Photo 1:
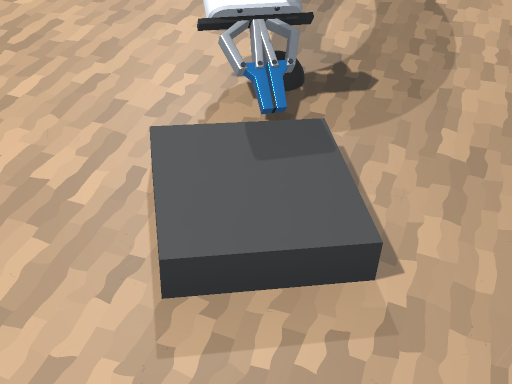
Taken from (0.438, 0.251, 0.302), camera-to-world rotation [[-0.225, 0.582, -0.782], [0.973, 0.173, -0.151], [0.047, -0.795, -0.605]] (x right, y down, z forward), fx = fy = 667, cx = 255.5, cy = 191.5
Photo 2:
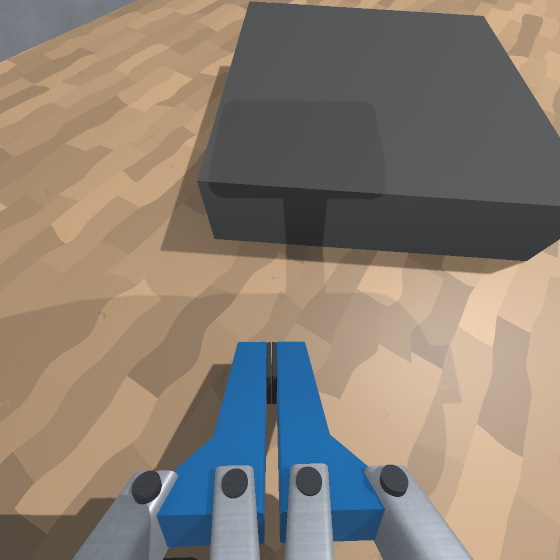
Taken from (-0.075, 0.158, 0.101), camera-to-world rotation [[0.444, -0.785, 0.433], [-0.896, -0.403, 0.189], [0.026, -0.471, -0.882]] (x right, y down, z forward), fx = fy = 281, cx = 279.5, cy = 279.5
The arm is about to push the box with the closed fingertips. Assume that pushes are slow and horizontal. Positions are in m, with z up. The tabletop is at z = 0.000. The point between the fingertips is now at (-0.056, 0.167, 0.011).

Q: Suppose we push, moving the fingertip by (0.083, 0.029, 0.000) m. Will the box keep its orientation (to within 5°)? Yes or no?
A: No

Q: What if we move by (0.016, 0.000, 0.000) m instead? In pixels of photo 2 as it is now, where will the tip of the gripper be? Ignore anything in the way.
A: (292, 314)

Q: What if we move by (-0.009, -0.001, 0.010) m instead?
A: (257, 378)

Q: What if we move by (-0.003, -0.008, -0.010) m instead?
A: (288, 381)

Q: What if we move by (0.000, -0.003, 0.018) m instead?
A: (280, 343)
